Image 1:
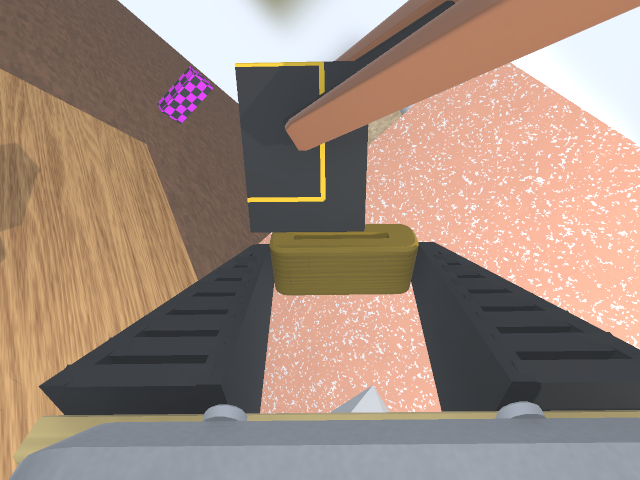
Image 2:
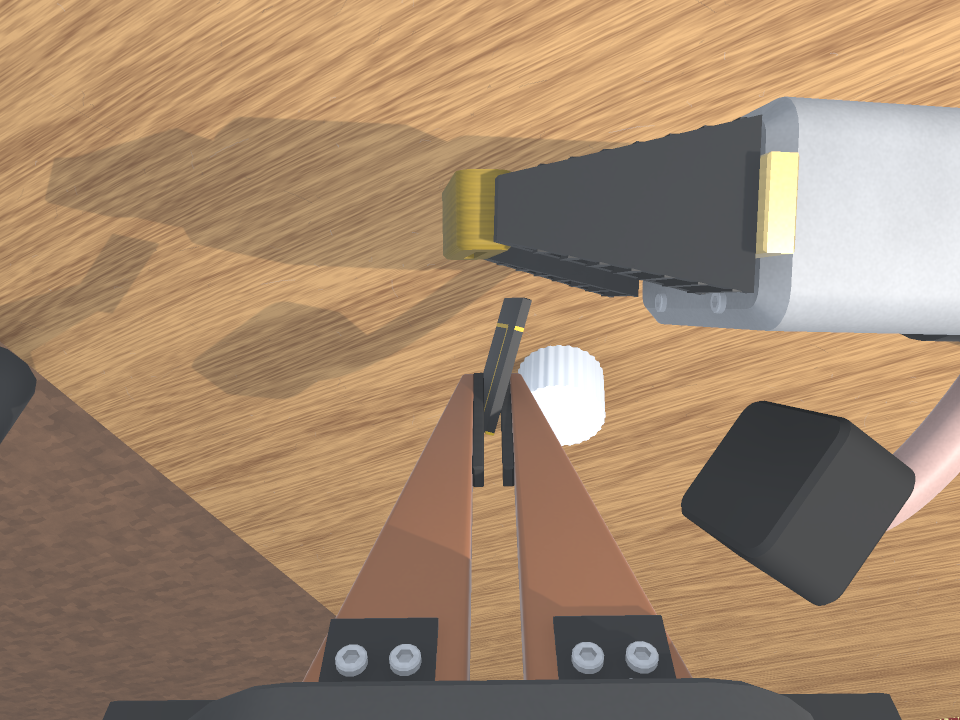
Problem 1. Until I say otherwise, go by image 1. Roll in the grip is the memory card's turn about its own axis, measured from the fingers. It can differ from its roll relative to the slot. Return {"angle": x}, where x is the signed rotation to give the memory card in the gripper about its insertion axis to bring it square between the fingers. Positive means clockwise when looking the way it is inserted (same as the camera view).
{"angle": -10}
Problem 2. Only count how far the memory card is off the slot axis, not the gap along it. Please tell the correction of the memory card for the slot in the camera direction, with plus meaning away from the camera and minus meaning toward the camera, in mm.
+11.2 mm
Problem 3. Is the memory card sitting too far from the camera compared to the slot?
No
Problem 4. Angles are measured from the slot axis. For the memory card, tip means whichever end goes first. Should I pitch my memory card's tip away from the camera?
Yes.
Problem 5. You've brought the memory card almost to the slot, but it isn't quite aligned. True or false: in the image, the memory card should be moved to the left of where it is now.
False
